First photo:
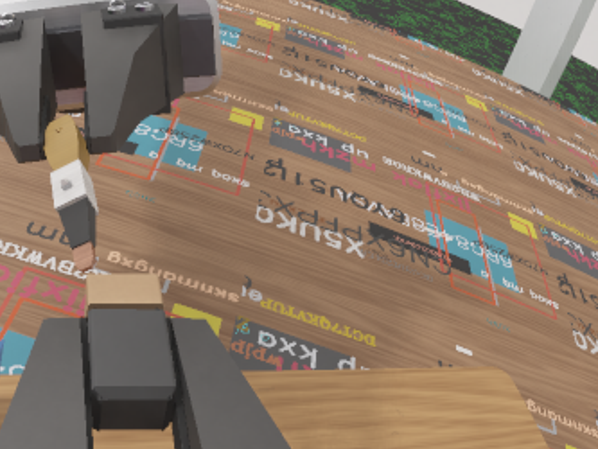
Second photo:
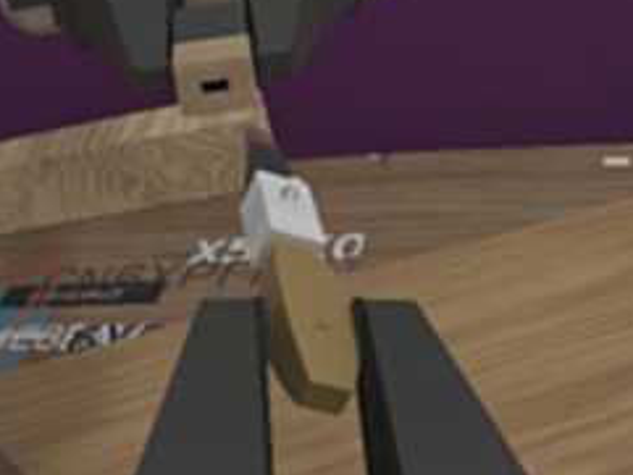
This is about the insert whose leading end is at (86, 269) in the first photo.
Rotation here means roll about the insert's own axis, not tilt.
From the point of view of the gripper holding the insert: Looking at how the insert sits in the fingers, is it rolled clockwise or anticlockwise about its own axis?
clockwise
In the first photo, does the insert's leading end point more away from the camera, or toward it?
toward
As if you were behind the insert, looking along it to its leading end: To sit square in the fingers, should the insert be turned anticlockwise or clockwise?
anticlockwise
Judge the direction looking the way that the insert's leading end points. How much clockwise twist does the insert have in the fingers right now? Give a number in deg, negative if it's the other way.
20
